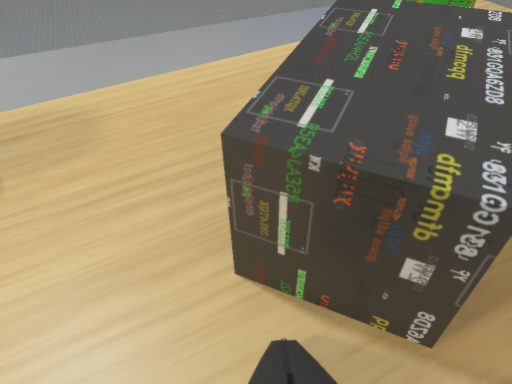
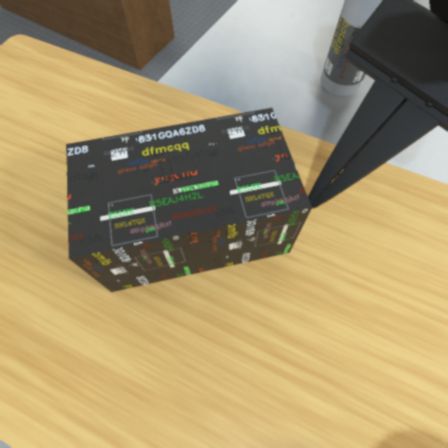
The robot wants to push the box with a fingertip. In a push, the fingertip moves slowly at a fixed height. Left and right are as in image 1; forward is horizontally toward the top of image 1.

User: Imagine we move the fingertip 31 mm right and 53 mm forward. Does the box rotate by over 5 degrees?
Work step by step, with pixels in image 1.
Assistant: The push goes from (283, 348) to (338, 246).
In image 1, it goes mostly up.
The center of mass is at (379, 137). Projected to the push's height, it's at (367, 183).
The push's line passes through the center of mass.
Pushing up, through the center of mass, slides it with almost no turn.
Answer: No.
